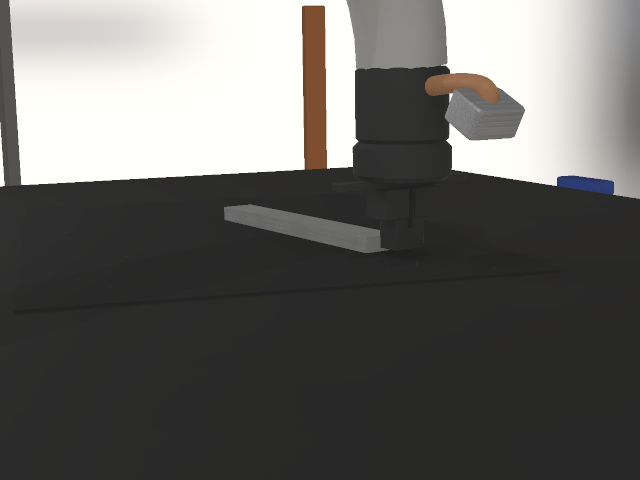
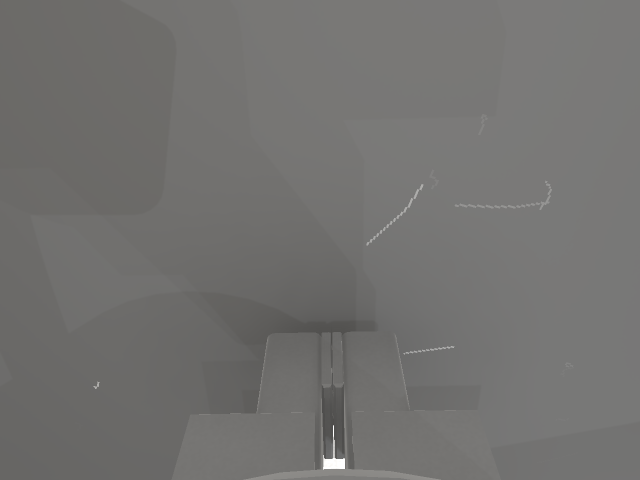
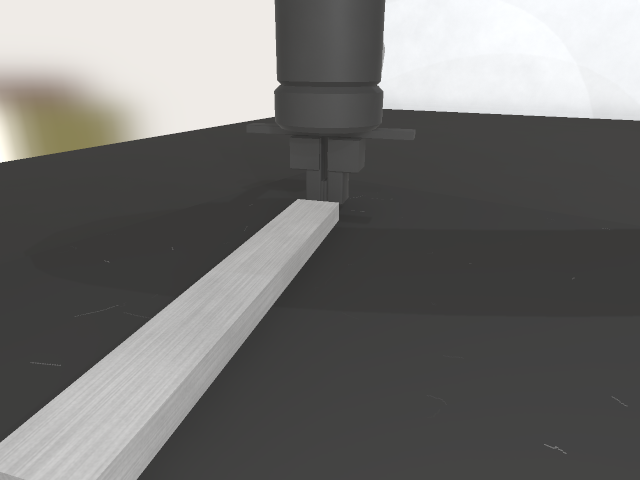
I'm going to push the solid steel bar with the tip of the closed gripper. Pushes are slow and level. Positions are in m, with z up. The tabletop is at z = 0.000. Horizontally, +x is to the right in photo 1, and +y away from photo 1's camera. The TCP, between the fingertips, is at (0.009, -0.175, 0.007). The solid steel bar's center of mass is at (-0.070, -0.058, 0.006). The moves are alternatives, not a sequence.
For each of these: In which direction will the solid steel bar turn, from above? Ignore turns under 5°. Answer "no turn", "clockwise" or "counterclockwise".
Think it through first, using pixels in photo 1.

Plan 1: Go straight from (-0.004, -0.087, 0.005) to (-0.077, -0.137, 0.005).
Center of mass: (301, 225)
Path: (378, 231) to (292, 242)
Looking along the push, its line passes 0.062 m left of the center of mass.
Pushing on the left turns it clockwise.
Answer: clockwise

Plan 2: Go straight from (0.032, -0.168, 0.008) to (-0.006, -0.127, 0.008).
Center of mass: (301, 225)
Path: (430, 243) to (377, 235)
The line of the push goes through the center of mass.
That leaves almost no lever to turn it.
Answer: no turn

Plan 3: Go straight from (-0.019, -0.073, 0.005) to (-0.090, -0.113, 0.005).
Center of mass: (301, 225)
Path: (359, 229) to (277, 238)
Looking along the push, its line passes 0.038 m left of the center of mass.
Pushing on the left turns it clockwise.
Answer: clockwise

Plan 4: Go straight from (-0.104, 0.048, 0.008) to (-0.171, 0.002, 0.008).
Center of mass: (301, 225)
Path: (270, 208) to (196, 216)
Looking along the push, its line passes 0.106 m right of the center of mass.
Pushing on the right turns it counterclockwise.
Answer: counterclockwise

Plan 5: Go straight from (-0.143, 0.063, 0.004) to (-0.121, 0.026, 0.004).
Center of mass: (301, 225)
Path: (232, 211) to (251, 215)
Looking along the push, its line passes 0.001 m right of the center of mass.
That leaves almost no lever to turn it.
Answer: no turn
